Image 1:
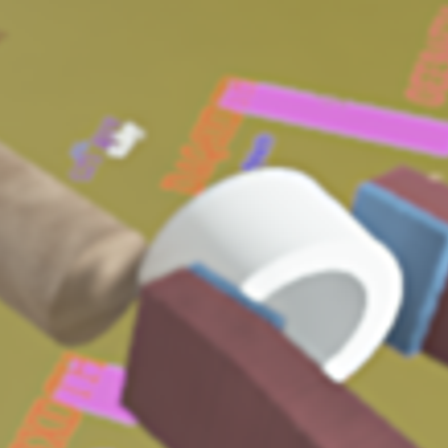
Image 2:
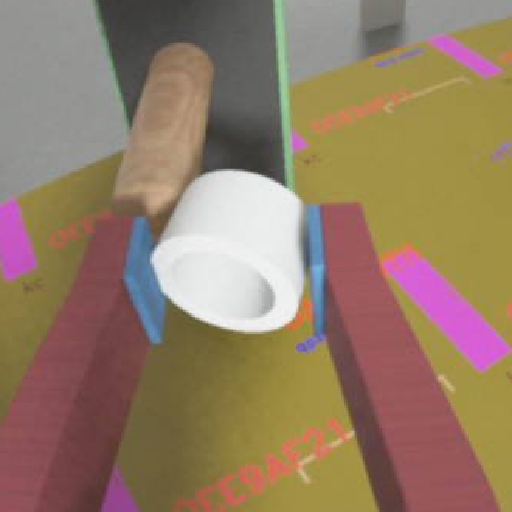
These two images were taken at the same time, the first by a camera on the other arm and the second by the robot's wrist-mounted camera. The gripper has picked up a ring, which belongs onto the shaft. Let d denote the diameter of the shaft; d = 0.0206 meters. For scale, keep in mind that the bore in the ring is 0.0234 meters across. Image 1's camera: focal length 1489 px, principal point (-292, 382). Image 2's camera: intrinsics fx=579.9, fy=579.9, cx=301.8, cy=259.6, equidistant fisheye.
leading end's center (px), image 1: (230, 258)
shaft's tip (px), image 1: (99, 291)
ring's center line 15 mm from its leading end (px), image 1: (283, 315)
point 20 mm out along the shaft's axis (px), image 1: (196, 359)
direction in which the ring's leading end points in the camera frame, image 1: [-0.27, -0.64, 0.72]
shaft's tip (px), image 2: (151, 214)
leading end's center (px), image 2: (248, 223)
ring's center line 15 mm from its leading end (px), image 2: (228, 273)
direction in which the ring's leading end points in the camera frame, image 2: [0.23, -0.76, 0.61]
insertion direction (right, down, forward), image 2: [-0.05, -0.76, 0.65]
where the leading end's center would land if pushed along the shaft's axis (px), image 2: (248, 209)
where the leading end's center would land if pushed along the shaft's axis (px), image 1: (208, 244)
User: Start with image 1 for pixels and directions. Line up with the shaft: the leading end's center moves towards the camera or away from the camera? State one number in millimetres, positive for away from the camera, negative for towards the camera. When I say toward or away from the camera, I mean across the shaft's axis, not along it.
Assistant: -18
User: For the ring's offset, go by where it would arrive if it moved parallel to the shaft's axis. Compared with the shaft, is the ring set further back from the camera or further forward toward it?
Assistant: Further back
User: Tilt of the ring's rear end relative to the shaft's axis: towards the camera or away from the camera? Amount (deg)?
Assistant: towards, 11°
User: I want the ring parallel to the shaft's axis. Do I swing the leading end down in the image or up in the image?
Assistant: down
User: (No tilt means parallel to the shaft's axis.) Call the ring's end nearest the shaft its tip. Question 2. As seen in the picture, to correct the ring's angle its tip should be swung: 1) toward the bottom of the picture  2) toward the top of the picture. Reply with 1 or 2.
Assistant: 1
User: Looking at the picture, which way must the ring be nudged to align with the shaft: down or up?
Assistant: Down
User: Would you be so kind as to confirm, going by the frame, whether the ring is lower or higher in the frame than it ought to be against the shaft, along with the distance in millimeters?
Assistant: Higher, 15 mm
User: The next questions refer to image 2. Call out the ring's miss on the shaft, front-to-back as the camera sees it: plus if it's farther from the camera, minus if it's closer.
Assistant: -5 mm
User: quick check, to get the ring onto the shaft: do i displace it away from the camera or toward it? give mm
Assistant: away from the camera, 5 mm
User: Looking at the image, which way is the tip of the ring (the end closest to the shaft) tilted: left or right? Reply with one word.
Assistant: right
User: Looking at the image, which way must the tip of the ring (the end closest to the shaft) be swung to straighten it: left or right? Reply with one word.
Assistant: left
